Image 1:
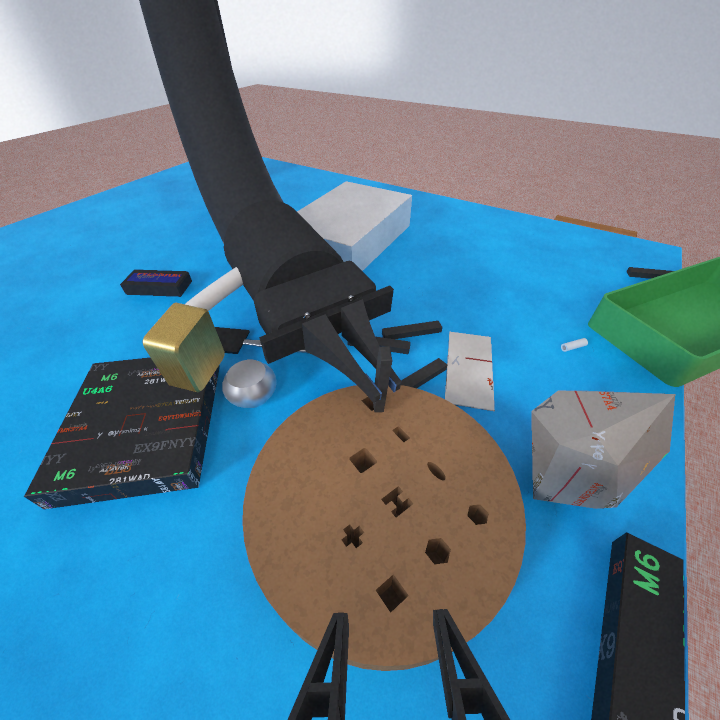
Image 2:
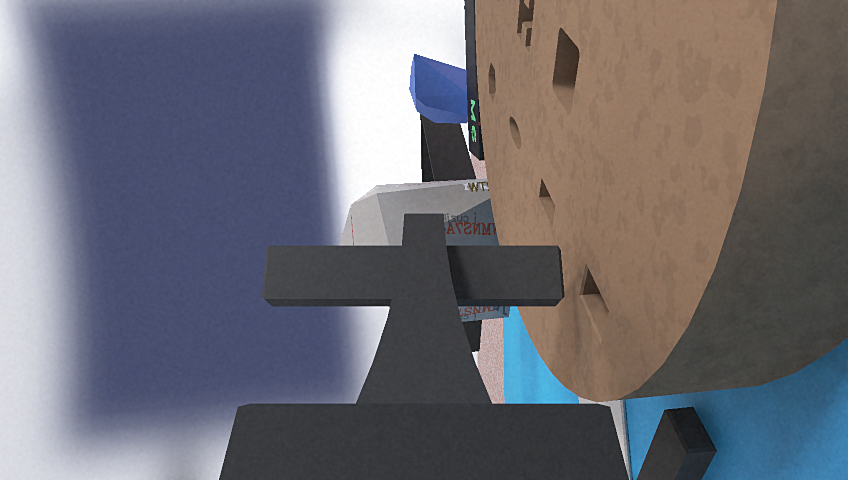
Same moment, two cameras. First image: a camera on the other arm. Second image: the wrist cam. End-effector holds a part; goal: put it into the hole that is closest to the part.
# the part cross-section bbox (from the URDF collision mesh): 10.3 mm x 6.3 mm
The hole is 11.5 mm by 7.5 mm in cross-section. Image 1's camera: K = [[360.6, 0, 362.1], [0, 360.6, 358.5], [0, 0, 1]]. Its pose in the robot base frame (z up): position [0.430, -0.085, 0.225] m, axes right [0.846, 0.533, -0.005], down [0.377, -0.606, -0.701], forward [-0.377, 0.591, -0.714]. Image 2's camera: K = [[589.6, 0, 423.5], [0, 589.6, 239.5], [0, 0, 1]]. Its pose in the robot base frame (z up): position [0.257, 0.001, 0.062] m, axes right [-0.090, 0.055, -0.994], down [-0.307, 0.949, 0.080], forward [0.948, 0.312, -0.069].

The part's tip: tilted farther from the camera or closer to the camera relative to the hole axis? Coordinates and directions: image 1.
farther

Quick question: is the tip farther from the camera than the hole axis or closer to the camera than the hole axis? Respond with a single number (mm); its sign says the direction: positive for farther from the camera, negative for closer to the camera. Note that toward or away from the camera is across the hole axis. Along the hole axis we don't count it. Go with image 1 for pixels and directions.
-5.8

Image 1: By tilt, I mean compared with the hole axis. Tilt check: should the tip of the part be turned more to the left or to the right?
right

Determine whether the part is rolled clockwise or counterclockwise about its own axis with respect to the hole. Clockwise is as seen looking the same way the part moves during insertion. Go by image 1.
clockwise

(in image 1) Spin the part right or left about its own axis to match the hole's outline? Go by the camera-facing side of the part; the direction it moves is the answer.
right

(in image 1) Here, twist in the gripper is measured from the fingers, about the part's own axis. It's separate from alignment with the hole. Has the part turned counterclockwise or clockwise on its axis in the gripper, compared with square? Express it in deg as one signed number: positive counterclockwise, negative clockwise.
-28
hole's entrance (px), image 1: (370, 402)
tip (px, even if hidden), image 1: (378, 406)
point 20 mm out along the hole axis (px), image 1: (371, 383)
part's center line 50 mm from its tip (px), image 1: (384, 359)
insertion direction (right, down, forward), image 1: [0.01, 0.70, 0.71]
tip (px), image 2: (559, 276)
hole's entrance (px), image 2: (593, 302)
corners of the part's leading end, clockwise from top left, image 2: (560, 249), (564, 296), (558, 302), (555, 257)
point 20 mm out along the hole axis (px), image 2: (484, 312)
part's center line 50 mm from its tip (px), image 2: (298, 276)
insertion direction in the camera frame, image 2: [0.99, -0.08, 0.07]
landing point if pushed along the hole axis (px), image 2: (579, 274)
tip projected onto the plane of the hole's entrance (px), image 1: (377, 409)

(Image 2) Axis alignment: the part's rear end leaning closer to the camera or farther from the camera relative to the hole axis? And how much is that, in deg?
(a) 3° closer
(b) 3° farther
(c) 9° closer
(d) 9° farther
b

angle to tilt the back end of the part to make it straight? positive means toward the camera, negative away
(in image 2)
+3°
